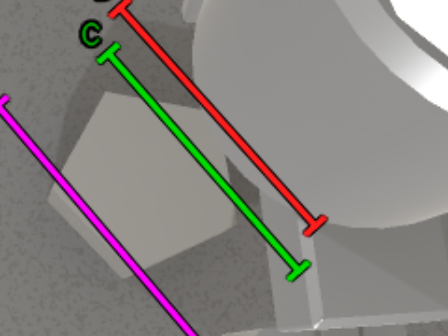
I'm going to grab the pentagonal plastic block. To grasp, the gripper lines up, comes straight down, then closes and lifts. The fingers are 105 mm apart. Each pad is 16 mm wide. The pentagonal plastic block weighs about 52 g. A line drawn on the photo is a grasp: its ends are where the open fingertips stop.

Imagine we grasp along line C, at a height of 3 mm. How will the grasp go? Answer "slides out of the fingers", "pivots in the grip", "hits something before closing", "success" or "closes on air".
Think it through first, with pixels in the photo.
Open fingertips: [108, 53] and [298, 270]
Way in: clear.
The fingers overlap it by 19 mm from their tips.
They meet a corner or a slope.
That's too steep for friction to hold.
Answer: slides out of the fingers
